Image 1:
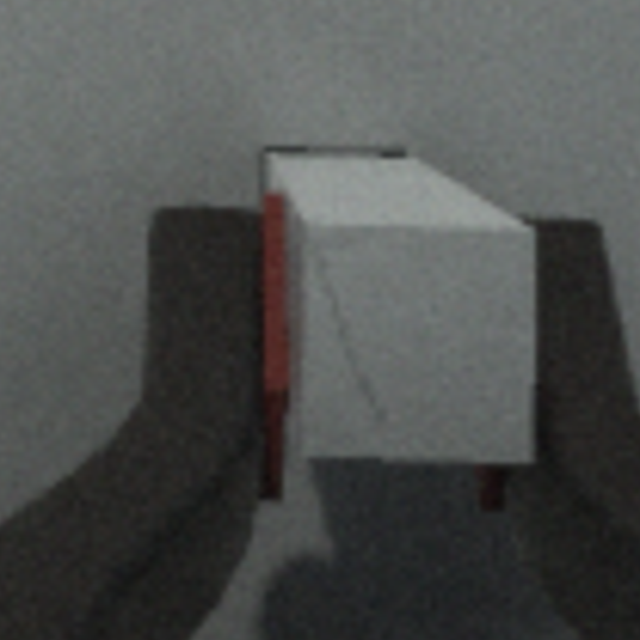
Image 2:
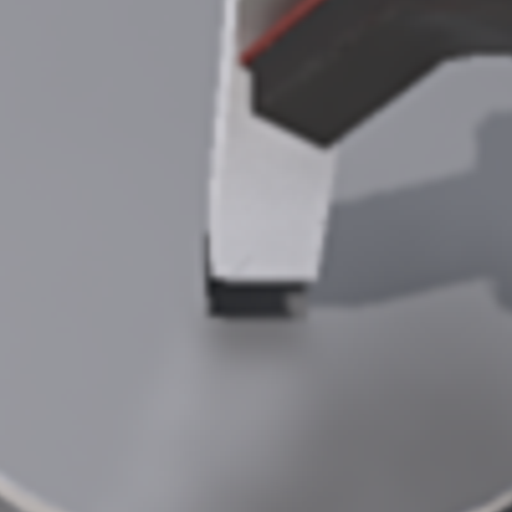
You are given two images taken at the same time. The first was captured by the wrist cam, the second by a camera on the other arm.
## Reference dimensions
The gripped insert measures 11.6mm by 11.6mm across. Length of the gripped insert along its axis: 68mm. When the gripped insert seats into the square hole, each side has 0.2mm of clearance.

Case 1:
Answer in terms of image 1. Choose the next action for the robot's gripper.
It's lined up and straight, so push it straight in.
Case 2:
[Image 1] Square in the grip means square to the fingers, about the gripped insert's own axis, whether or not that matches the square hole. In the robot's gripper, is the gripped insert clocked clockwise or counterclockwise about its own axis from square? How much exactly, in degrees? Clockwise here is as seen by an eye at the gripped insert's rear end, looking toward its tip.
0.0°
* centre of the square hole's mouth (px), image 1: x=333, y=220
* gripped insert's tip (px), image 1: x=339, y=229
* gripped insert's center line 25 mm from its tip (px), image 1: x=360, y=259
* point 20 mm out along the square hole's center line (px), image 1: x=348, y=242
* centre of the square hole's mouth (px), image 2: x=257, y=276
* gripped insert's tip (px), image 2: x=262, y=235
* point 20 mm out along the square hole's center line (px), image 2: x=270, y=172
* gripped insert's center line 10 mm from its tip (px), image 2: x=268, y=182
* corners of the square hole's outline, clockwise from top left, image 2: x=205, y=233, x=306, y=235, x=310, y=320, x=206, y=318
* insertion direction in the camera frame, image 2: [0.00, 0.59, 0.81]
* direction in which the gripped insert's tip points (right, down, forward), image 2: [0.00, 0.59, 0.81]
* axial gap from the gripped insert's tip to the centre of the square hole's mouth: 8.1 mm
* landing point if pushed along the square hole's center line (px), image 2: x=257, y=276
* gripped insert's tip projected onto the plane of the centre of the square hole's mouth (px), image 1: x=333, y=220
